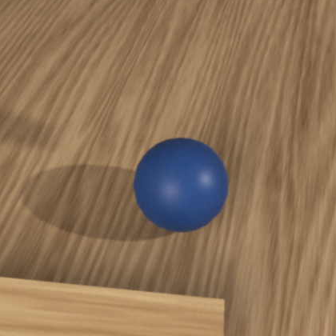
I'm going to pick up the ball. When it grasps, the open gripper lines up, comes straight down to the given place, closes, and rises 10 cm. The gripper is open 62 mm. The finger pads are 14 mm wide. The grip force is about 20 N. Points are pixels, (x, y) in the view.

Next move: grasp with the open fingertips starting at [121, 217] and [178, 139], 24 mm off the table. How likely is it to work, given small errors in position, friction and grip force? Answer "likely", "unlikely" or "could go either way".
could go either way
